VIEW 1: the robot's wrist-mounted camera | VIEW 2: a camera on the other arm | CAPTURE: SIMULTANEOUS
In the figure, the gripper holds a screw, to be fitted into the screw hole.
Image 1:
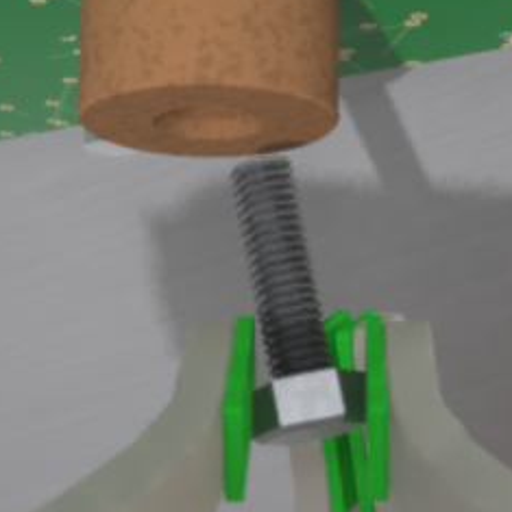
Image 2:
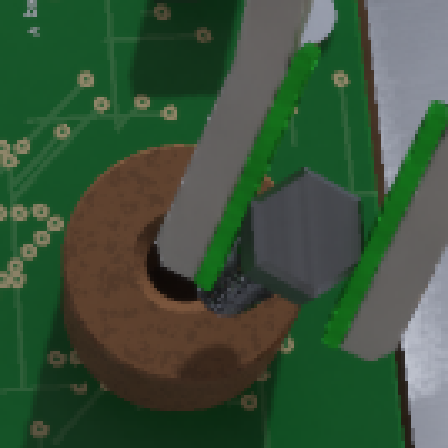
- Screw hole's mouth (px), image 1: (208, 123)
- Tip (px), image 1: (260, 166)
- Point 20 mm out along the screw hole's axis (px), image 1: (204, 343)
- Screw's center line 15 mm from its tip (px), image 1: (292, 325)
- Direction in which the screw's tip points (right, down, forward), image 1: [-0.20, -0.93, 0.31]
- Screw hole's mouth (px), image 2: (185, 261)
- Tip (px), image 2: (226, 286)
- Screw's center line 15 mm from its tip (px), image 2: (275, 254)
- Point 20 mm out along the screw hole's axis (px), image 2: (201, 198)
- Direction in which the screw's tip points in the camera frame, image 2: [-0.25, 0.16, 0.96]
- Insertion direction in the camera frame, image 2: [-0.06, 0.22, 0.97]
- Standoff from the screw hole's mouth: 4 mm
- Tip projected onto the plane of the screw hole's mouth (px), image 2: (222, 295)
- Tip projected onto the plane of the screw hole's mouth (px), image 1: (260, 128)

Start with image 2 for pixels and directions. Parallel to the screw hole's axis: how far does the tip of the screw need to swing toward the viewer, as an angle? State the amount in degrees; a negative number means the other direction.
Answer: 0

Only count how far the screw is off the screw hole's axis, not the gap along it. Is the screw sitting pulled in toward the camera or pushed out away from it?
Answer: Pulled in toward the camera, 2 mm.

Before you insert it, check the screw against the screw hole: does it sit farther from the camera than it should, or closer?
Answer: Closer

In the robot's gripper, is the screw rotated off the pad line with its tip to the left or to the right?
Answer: Left

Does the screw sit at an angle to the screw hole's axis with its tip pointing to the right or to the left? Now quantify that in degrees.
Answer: 11 deg left

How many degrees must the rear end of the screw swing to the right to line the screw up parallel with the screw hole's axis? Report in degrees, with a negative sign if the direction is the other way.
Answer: -11
